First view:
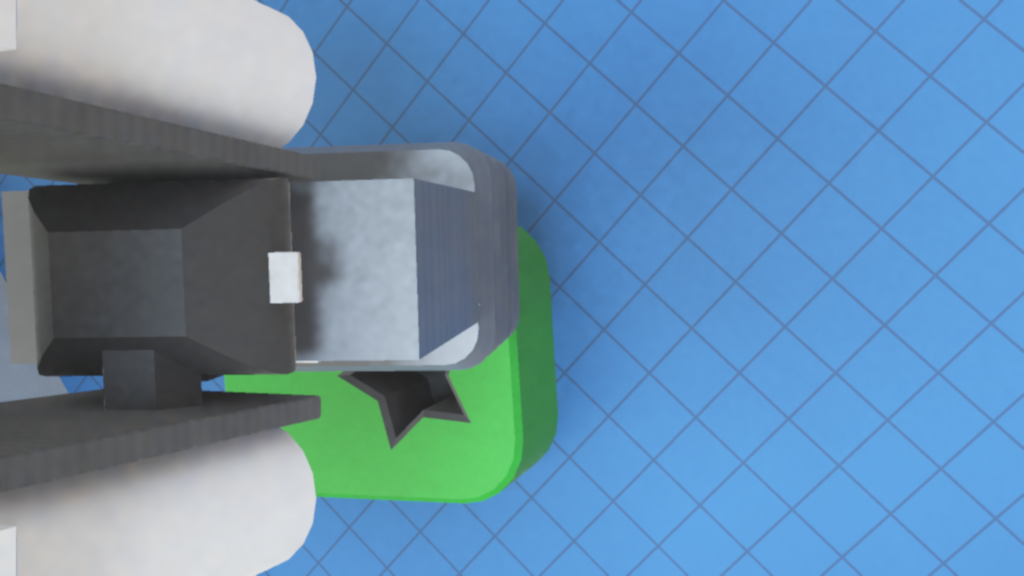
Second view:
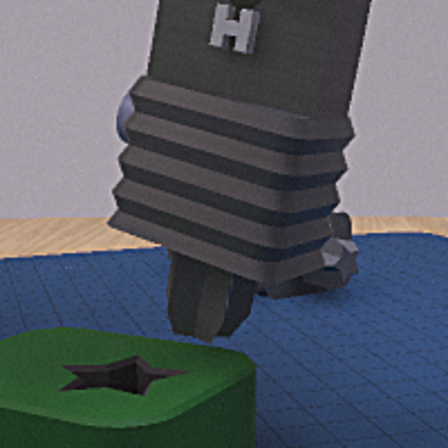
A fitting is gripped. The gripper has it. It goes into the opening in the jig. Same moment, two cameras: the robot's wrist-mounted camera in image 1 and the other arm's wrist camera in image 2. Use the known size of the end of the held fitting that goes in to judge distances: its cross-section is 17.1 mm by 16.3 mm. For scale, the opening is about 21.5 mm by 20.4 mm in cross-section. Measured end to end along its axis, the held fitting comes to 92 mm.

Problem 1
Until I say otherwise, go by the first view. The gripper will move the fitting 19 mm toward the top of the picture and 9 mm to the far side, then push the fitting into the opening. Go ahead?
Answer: Not yet. That move goes the wrong way. Swing the fitting's back end 13° to the far side, pivoting on its leading end. Move the fitting 19 mm toward the bottom of the picture and 9 mm to the far side. Then slide it straight in.
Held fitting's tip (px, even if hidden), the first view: (414, 250)
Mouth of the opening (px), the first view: (407, 375)
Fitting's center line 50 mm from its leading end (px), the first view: (314, 261)
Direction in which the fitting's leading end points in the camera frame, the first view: [0.12, -0.06, 0.99]
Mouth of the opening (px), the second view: (118, 375)
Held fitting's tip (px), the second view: (198, 331)
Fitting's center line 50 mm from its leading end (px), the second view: (250, 72)
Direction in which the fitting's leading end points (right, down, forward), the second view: [-0.16, 0.92, 0.37]
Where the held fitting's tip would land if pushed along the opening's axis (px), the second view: (199, 349)
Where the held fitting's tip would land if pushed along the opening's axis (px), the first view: (423, 249)
